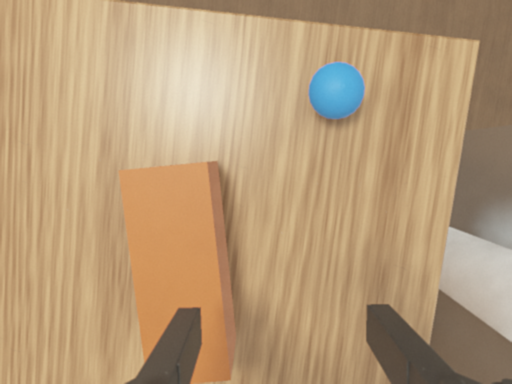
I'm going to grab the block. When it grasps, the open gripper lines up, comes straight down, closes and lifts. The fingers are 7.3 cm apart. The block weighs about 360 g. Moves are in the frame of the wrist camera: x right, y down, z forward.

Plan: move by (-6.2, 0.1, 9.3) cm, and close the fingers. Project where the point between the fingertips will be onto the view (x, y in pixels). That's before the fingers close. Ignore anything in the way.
(185, 277)

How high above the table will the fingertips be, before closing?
2.2 cm

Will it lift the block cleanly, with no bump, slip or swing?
Yes.
